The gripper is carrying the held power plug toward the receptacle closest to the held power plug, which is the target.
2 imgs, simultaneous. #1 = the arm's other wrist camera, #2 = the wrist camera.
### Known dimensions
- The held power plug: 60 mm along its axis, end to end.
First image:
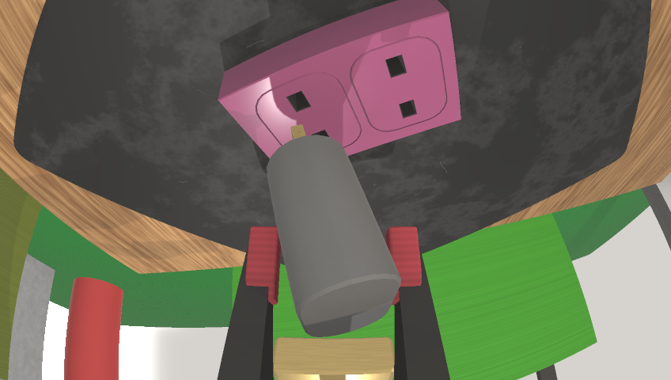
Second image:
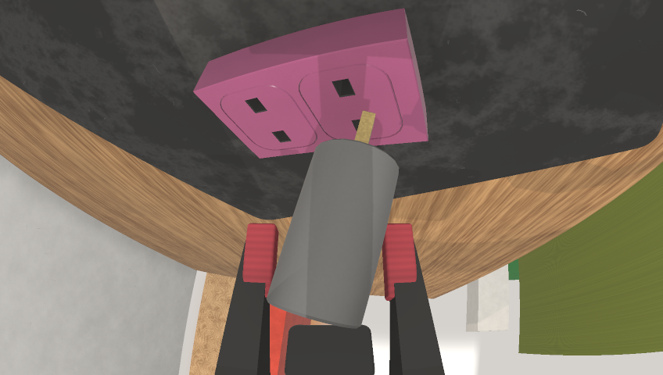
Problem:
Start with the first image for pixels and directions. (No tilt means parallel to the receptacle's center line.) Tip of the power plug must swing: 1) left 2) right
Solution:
2
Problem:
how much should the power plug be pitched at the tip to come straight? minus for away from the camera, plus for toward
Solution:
+6°
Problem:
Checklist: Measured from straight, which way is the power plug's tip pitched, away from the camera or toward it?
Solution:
The tip is pitched 6° away from the camera.
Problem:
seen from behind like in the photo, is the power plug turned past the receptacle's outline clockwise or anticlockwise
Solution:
clockwise
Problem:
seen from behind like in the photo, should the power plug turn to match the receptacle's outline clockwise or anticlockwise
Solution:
anticlockwise
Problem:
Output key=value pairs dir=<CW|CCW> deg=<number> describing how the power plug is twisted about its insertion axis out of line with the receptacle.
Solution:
dir=CW deg=21
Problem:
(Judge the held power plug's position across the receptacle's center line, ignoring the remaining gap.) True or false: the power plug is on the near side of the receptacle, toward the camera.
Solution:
False
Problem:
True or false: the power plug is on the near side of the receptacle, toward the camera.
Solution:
False
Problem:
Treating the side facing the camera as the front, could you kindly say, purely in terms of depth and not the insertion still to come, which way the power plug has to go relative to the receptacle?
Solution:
Toward the front
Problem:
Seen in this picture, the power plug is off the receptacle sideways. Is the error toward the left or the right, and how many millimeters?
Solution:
Toward the left, 5 mm
